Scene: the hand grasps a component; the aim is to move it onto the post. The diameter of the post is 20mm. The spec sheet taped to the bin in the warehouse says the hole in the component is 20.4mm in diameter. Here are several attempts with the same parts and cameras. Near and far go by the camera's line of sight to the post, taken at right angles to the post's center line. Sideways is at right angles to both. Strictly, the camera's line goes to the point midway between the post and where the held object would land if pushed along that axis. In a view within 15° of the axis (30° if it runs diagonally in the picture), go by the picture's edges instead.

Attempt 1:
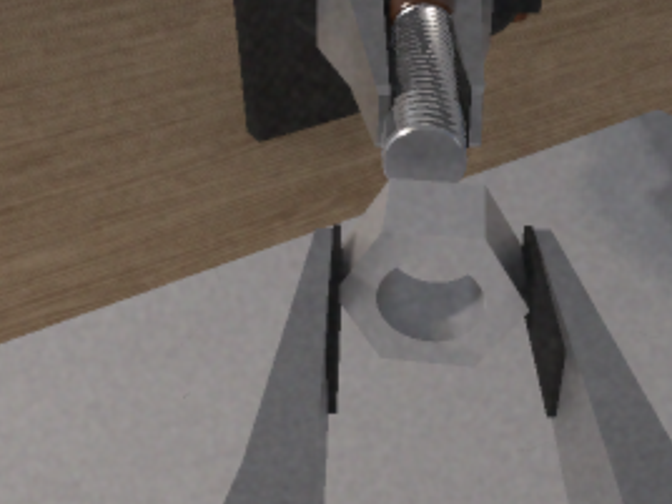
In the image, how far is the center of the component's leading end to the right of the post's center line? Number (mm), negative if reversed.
2.0

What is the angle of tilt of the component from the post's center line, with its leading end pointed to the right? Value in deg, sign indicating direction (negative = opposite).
3

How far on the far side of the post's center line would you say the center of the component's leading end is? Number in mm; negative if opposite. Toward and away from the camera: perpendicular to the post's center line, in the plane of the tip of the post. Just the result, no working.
4.5

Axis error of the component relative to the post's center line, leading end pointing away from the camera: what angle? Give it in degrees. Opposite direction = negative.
0
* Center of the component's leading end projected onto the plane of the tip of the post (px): (433, 180)

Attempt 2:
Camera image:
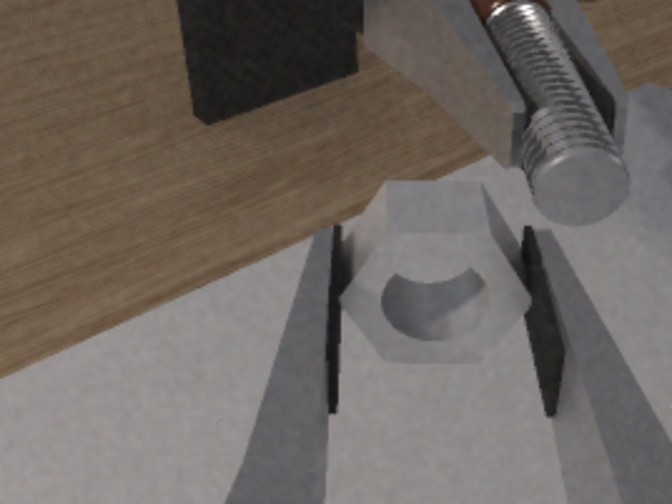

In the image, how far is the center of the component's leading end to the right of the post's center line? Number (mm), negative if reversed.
-32.2

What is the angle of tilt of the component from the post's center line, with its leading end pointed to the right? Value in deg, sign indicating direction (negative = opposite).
1

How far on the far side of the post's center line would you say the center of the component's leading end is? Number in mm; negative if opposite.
3.3

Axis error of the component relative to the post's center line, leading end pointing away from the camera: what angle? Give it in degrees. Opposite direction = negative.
3
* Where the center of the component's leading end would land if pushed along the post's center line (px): (429, 240)

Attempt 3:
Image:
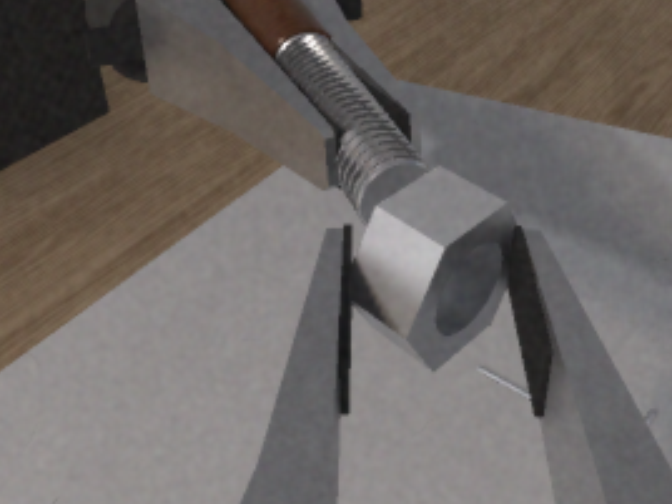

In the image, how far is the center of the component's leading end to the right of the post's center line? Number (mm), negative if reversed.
-4.7

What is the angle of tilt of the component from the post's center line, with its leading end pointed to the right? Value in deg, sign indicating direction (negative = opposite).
-21

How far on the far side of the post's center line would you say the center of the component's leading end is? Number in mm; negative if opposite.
-3.7

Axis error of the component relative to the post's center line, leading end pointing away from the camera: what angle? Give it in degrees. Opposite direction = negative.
-14
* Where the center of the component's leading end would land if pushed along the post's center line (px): (373, 199)

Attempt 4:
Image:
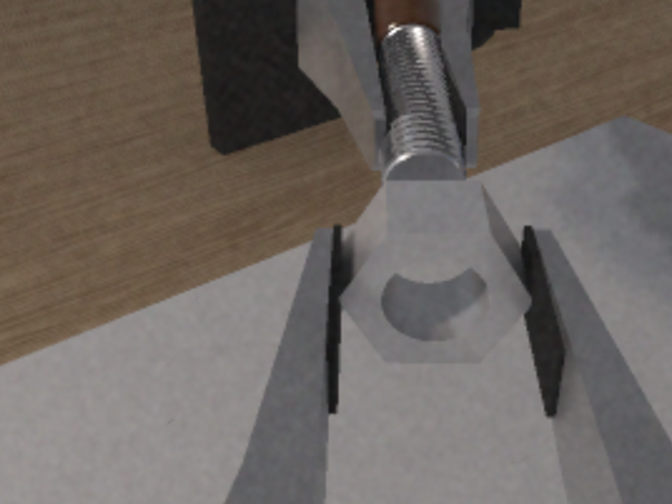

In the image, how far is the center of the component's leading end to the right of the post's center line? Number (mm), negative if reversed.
0.0

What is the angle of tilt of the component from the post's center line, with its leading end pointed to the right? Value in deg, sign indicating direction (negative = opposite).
0

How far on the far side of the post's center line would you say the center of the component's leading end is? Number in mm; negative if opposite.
0.0

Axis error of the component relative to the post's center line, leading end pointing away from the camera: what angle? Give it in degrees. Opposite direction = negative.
0
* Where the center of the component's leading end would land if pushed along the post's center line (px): (424, 187)

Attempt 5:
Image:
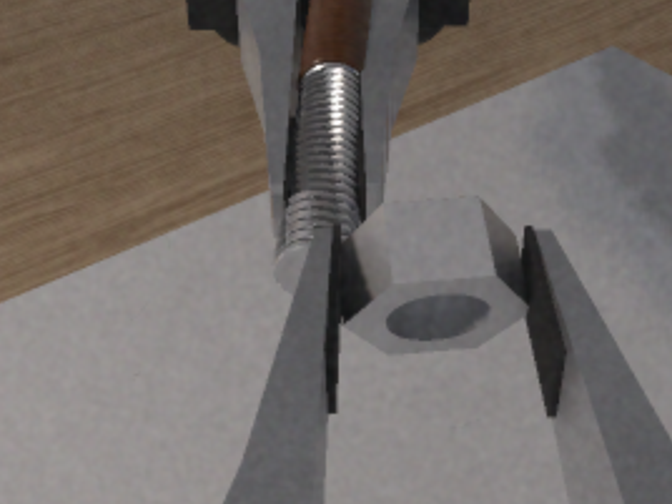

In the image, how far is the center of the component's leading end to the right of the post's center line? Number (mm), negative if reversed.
23.5

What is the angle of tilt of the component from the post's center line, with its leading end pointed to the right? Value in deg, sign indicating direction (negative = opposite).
-8

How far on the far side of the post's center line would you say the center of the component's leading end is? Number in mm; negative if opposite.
-20.4

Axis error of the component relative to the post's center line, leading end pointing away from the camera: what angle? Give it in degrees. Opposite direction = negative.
-13
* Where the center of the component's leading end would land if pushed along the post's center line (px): (425, 216)

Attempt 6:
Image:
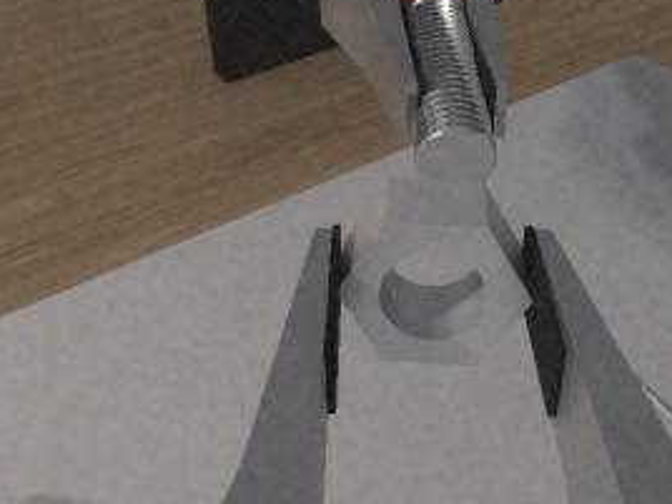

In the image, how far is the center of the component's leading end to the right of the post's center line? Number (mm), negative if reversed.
-7.2

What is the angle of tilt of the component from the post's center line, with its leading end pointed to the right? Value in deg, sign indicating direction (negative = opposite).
2

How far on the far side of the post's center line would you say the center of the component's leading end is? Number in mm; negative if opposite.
-3.4

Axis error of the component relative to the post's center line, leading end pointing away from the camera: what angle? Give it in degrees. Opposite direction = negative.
9
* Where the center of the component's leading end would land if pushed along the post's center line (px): (424, 153)

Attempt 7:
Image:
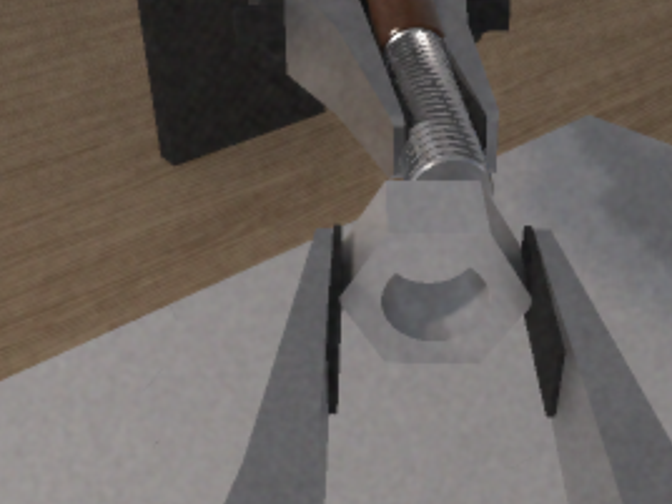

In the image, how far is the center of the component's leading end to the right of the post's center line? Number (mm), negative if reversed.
-6.8

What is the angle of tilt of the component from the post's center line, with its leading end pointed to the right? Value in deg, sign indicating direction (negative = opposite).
4
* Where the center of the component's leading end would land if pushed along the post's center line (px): (421, 201)

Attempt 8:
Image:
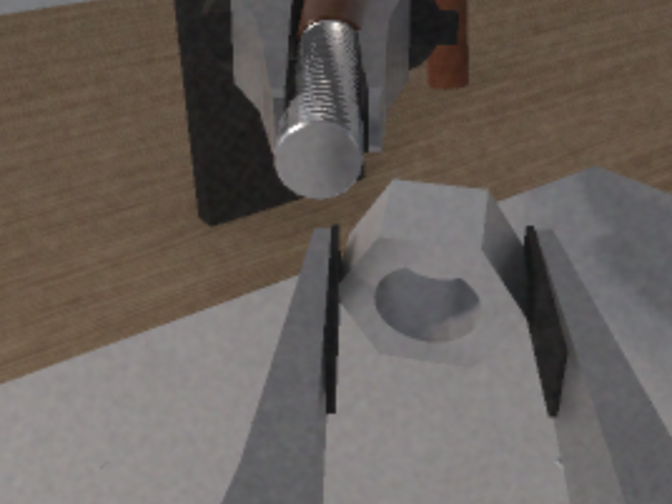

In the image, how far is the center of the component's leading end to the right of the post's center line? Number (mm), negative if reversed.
25.1

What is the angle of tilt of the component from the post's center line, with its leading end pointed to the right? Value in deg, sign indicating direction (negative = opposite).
11

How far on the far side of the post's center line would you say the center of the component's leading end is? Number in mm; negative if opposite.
11.1

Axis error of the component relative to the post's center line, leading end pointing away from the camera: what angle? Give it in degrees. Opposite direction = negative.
-10
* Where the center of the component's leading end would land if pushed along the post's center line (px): (432, 204)
